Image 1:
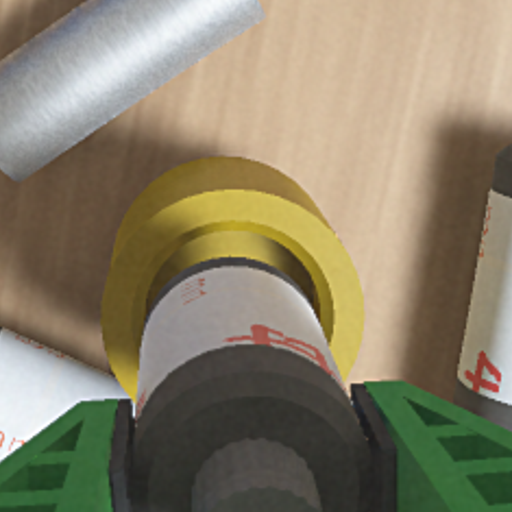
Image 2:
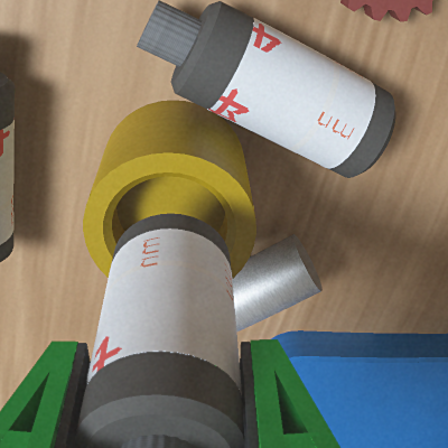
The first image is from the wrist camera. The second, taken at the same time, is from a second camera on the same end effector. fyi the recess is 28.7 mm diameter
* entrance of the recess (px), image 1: (233, 320)
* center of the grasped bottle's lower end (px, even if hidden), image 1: (230, 338)
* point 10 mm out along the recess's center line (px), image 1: (236, 338)
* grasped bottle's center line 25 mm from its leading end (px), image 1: (238, 395)
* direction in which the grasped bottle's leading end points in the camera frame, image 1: [-0.03, -0.35, 0.94]
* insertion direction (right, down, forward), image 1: [-0.04, -0.35, 0.94]
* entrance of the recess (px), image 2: (169, 232)
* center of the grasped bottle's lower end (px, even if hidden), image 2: (171, 259)
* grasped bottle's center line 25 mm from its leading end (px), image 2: (167, 331)
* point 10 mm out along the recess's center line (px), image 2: (167, 255)
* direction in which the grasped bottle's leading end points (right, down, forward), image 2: [0.07, -0.40, 0.91]
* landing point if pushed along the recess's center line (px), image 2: (173, 233)
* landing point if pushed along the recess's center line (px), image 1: (227, 318)
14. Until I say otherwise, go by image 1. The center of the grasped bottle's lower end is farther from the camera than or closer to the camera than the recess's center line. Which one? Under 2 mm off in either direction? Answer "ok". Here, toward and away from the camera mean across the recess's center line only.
ok
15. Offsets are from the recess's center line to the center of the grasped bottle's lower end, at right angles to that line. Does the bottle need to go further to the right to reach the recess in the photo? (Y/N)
Y
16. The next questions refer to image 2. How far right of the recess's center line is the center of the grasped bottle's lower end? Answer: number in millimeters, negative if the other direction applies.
+1.0
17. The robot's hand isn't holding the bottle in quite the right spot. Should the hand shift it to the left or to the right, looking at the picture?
It should shift it to the left.
